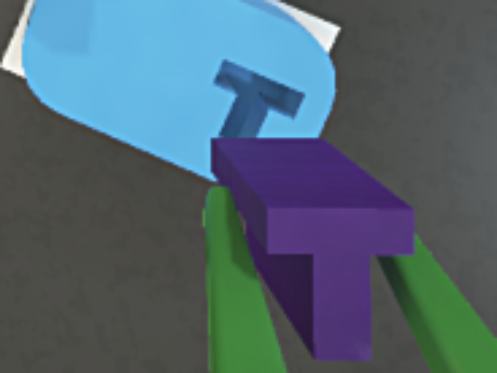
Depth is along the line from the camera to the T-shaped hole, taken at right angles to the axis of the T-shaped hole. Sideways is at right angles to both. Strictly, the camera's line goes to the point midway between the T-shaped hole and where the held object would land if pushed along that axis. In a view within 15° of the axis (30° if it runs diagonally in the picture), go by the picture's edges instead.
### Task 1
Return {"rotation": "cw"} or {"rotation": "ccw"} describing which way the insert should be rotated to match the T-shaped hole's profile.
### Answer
{"rotation": "cw"}
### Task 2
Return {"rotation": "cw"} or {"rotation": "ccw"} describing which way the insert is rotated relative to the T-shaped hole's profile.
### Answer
{"rotation": "ccw"}
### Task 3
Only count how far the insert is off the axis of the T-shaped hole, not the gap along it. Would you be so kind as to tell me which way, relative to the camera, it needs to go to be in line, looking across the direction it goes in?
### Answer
Away from the camera
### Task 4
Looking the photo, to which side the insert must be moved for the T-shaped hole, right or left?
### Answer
Right
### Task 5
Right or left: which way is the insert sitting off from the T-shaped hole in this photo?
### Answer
left
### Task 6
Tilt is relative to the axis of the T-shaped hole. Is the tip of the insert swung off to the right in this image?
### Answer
No.
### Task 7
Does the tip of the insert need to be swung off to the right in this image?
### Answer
Yes.
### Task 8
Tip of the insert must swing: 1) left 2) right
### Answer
2
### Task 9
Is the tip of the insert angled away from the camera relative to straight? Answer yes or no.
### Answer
yes
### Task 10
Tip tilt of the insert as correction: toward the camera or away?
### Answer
As correction, the tip should be tilted 4° toward the camera.
